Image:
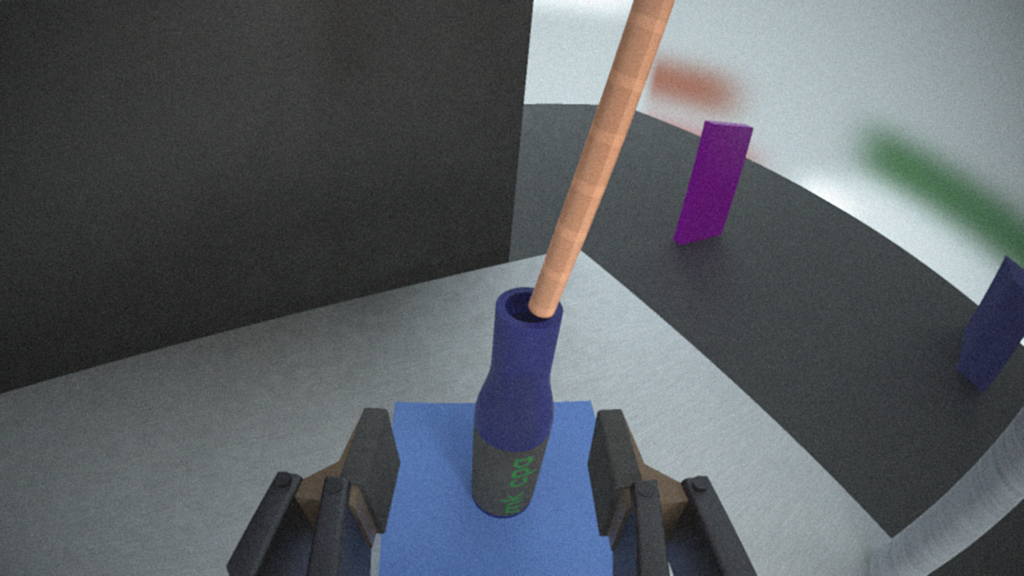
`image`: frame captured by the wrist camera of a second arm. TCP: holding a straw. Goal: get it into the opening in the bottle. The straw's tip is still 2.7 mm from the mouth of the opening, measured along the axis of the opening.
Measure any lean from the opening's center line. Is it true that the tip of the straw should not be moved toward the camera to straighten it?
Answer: No
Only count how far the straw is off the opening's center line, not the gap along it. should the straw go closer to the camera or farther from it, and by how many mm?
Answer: farther from the camera, 3.0 mm
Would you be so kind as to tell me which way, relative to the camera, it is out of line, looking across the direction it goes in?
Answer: Toward the camera
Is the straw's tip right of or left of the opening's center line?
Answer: Right
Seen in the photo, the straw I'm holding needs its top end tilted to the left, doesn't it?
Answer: Yes
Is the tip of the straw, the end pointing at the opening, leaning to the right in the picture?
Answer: No
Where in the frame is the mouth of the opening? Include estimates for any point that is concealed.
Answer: (529, 306)
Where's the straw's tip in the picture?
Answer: (541, 307)
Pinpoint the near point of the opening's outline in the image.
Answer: (526, 322)
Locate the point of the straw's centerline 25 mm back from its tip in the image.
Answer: (562, 253)
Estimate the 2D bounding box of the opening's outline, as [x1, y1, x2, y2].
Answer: [504, 292, 554, 322]
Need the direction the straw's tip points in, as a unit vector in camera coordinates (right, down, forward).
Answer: [-0.22, 0.72, 0.65]
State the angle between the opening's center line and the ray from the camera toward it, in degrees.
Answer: 52.4
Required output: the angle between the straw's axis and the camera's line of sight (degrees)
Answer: 48.8
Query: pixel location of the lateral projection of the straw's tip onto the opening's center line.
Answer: (530, 301)
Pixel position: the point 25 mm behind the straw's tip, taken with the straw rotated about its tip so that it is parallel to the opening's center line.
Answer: (551, 247)
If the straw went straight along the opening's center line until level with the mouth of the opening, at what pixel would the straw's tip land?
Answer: (540, 313)
